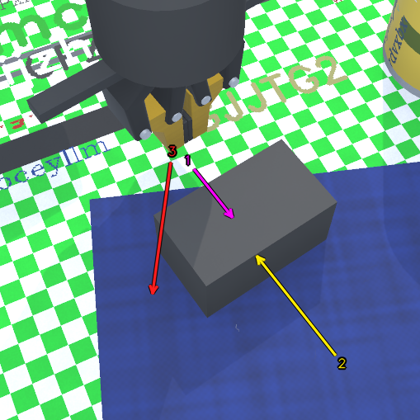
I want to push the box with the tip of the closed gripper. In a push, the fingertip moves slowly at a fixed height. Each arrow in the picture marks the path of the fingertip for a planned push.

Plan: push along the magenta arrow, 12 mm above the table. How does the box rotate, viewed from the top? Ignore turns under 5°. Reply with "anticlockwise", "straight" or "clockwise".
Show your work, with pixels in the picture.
The push goes from [194, 169] to [232, 216].
In the picture, it goes mostly down.
The center of mass is at [244, 228]. Projected to the push's height, it's at [244, 233].
The push's line passes through the center of mass.
Pushing down, through the center of mass, slides it with almost no turn.
Answer: straight
